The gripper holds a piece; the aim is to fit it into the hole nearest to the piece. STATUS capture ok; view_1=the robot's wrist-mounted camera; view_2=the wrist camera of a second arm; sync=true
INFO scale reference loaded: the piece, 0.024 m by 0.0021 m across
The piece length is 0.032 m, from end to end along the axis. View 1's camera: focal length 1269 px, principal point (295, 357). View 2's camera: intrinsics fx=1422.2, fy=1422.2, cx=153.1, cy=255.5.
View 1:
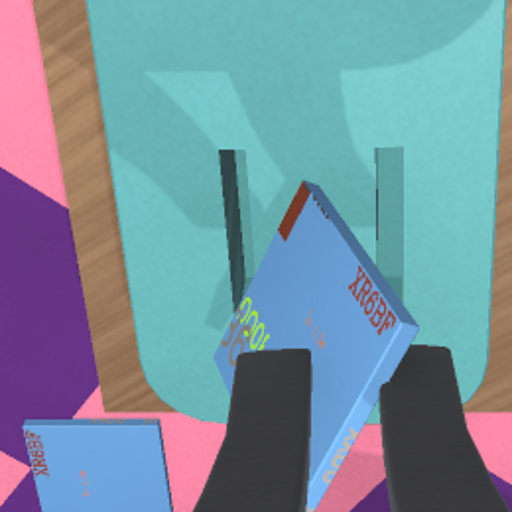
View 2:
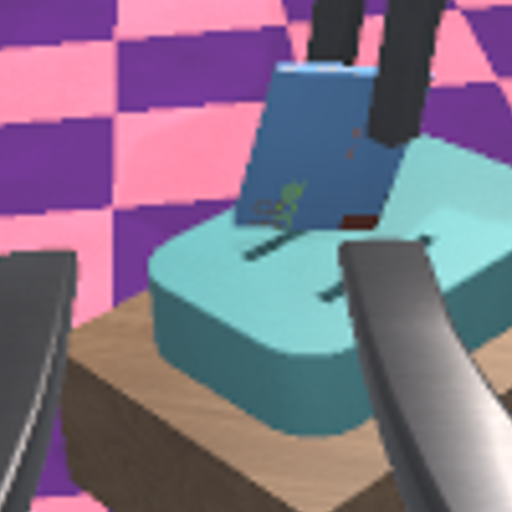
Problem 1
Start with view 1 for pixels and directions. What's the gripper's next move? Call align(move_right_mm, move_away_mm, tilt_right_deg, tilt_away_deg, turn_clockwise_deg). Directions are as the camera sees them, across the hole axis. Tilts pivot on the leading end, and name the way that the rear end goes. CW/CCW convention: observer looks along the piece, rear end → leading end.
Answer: align(-3.2, -1.2, -19, 7, -30)
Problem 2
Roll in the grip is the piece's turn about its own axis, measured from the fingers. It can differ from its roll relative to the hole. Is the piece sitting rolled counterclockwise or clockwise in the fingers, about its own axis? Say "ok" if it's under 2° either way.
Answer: Clockwise
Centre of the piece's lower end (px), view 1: (264, 272)
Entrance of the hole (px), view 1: (240, 246)
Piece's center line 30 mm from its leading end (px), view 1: (344, 419)
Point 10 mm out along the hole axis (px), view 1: (231, 294)
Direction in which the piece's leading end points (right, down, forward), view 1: [-0.28, -0.52, 0.81]
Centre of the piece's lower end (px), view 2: (304, 225)
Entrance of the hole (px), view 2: (300, 229)
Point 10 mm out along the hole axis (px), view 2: (298, 176)
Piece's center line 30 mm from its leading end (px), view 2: (352, 80)
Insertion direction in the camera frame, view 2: [0.09, 0.85, 0.52]
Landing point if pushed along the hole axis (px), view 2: (304, 240)
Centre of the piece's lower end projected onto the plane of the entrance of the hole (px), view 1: (266, 260)
